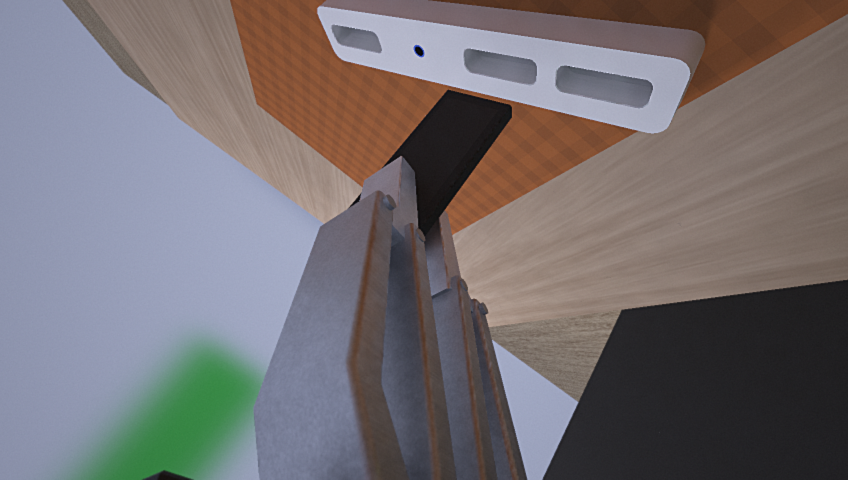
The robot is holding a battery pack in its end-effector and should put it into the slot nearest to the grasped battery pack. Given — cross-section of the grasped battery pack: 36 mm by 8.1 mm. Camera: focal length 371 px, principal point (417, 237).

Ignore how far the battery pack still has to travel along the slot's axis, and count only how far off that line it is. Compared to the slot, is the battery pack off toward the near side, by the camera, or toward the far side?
Toward the near side, 2.9 mm.

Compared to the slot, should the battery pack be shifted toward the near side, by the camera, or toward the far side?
Toward the far side, 2.9 mm.

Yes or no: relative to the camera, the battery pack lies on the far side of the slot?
No

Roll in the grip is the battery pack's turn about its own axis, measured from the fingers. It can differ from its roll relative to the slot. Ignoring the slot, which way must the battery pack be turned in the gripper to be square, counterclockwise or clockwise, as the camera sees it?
It must be turned counterclockwise in the gripper.

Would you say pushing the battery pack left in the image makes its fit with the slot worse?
No
